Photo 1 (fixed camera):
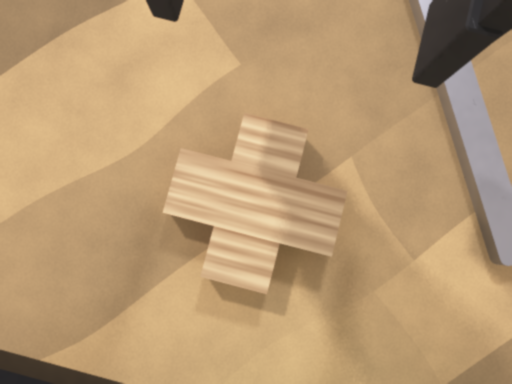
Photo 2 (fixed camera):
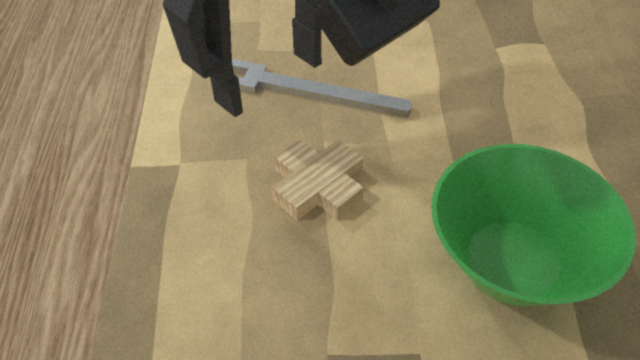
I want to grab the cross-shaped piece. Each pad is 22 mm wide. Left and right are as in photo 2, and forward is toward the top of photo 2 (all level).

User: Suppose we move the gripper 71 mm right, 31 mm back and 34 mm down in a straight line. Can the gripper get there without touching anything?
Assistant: Yes.
